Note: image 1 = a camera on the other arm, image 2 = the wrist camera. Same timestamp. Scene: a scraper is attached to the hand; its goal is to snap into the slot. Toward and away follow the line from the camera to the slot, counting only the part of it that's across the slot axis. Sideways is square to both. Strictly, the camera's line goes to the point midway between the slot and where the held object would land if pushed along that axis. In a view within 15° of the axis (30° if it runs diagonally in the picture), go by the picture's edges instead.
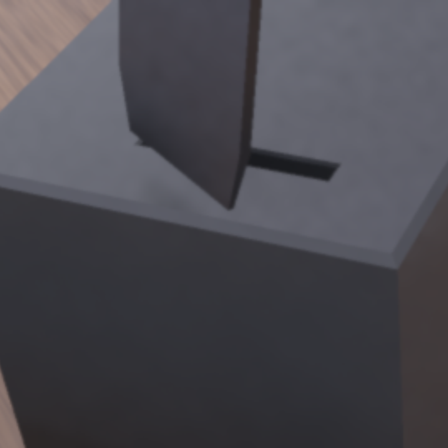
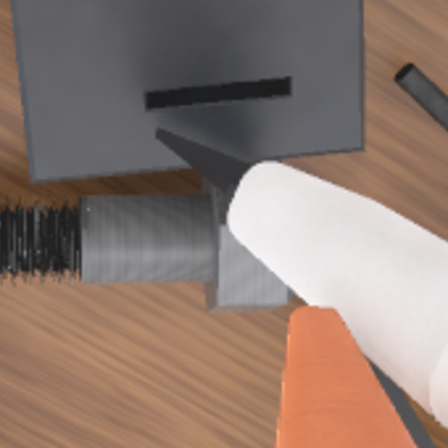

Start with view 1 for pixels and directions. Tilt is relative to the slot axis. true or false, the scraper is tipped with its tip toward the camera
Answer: true
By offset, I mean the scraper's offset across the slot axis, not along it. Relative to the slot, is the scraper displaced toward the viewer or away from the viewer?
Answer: Toward the viewer
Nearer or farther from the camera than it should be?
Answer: nearer
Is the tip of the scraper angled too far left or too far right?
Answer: Too far left
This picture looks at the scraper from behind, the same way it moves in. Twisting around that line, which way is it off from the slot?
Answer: Clockwise.
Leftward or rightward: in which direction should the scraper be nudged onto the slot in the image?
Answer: Rightward
